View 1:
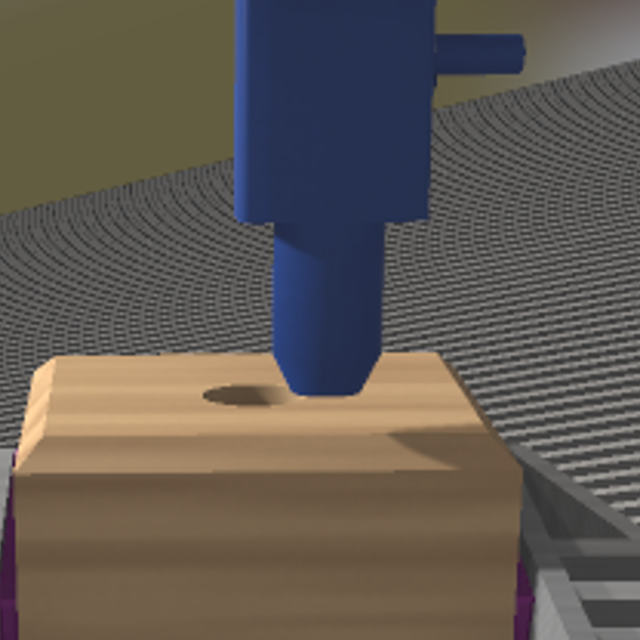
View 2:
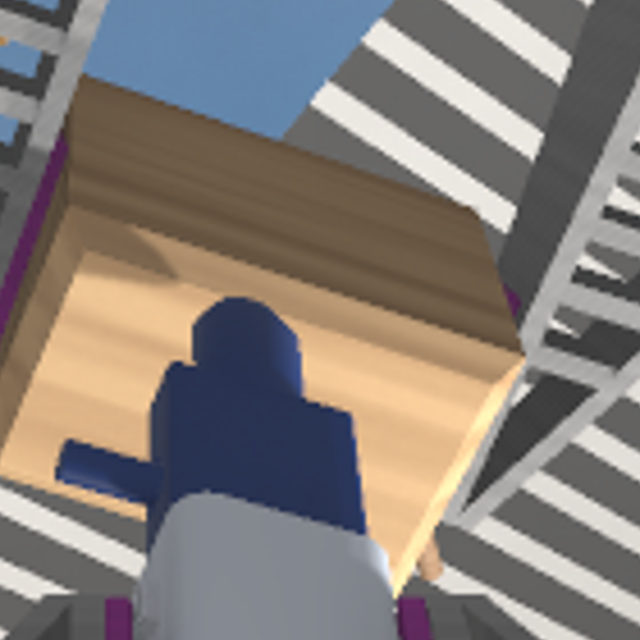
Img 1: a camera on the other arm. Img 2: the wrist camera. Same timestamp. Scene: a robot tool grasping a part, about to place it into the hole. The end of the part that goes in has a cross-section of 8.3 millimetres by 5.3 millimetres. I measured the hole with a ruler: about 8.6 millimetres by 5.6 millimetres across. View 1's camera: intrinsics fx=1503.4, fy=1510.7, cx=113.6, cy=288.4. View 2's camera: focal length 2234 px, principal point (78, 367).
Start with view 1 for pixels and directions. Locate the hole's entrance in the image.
(254, 395)
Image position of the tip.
(326, 391)
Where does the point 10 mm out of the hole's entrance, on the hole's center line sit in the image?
(255, 278)
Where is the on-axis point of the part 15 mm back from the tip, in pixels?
(330, 195)
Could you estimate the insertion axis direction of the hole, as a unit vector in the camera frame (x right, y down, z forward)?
[0.01, 0.97, 0.26]
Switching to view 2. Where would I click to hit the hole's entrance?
(249, 415)
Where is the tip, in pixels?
(245, 316)
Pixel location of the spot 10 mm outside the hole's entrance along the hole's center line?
(256, 484)
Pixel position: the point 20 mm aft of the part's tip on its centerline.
(253, 470)
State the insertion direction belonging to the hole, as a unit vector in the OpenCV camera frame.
[0.01, -0.50, 0.87]
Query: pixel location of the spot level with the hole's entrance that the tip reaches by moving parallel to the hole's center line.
(242, 294)
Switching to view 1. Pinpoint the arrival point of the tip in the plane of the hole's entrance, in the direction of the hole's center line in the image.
(324, 436)
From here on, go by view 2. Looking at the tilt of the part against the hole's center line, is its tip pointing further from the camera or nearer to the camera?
Nearer
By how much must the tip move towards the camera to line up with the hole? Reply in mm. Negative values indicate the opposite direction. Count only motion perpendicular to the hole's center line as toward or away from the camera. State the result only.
-11.0
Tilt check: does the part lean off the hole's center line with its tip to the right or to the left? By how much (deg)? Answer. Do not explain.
2 degrees right
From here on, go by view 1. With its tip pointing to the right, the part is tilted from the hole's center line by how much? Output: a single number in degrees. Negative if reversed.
0
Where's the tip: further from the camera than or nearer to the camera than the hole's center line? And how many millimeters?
9.4 mm nearer
